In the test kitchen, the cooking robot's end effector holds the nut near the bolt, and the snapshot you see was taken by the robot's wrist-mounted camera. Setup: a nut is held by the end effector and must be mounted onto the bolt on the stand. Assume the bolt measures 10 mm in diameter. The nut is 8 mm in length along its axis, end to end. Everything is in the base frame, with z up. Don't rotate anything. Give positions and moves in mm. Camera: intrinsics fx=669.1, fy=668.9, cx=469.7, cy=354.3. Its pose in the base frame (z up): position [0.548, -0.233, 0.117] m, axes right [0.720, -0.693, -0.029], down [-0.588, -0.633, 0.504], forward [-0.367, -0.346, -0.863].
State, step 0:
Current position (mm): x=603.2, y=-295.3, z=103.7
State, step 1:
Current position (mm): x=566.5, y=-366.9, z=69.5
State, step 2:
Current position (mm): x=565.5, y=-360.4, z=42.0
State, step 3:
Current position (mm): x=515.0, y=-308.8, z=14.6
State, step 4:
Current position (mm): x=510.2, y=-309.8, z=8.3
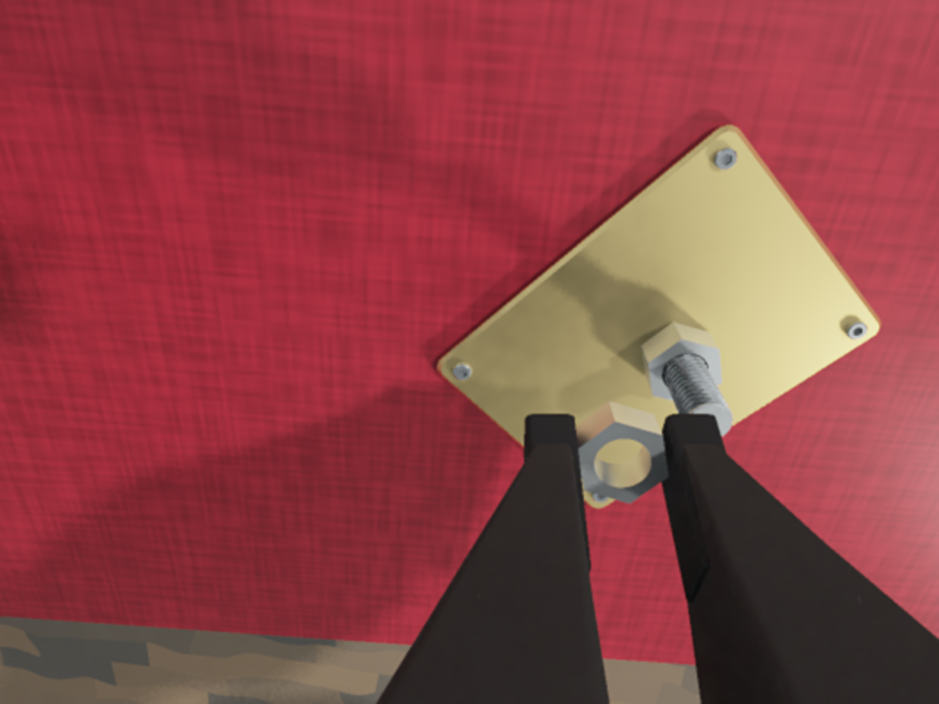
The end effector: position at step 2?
x=565.5, y=-360.4, z=42.0
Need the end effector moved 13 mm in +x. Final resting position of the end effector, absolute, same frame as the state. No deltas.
x=523.2, y=-309.8, z=8.3
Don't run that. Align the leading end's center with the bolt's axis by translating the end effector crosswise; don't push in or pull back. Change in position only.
x=14.8, y=-13.2, z=0.0
